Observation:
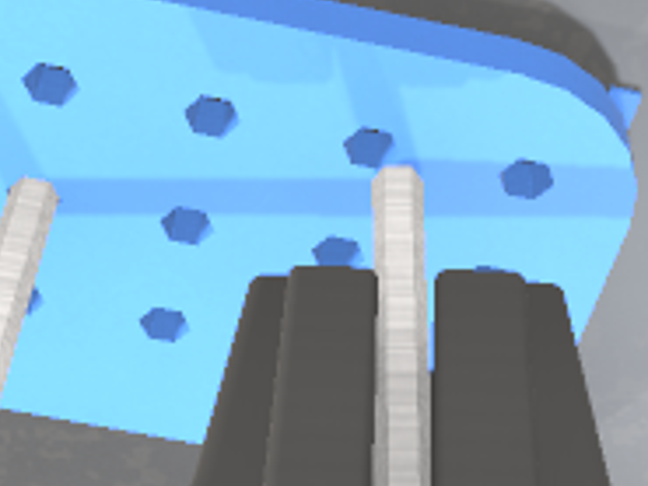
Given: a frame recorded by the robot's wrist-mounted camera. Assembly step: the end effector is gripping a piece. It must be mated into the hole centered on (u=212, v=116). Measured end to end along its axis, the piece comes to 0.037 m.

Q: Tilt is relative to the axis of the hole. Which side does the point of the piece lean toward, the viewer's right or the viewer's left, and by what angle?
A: The viewer's left, 2.9°
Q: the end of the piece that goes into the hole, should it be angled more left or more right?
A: right
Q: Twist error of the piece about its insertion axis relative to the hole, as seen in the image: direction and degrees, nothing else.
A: counterclockwise 12.7°
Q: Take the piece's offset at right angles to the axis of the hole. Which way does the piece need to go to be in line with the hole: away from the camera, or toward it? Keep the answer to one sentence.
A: It needs to go toward the camera.
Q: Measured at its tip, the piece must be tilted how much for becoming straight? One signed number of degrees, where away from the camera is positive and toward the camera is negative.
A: +7.0°
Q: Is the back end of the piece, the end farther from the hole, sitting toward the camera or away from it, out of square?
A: Away from it
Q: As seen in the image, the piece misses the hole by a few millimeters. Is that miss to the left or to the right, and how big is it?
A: To the right, 17.5 mm
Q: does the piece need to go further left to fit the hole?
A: yes
